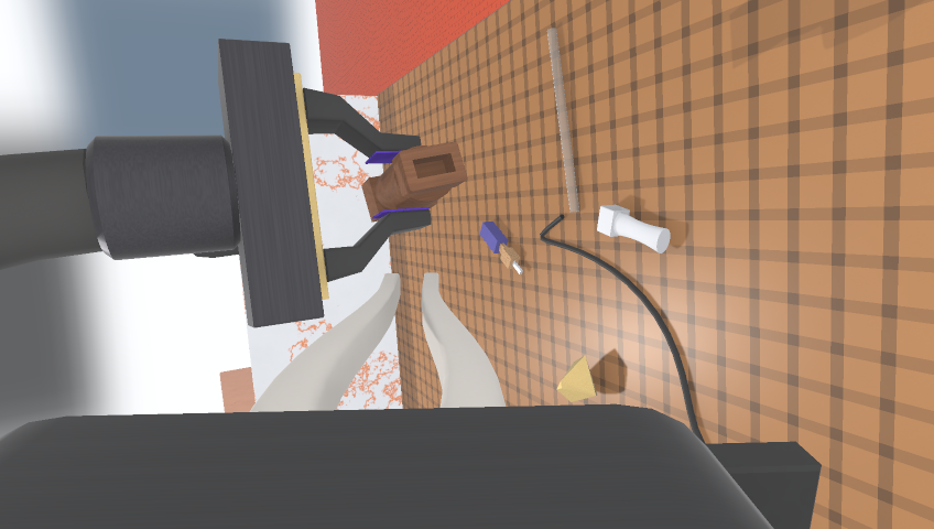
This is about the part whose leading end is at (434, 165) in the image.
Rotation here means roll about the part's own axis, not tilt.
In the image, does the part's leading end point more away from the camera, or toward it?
toward
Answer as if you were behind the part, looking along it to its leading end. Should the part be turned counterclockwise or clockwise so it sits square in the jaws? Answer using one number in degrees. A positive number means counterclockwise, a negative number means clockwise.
8.0
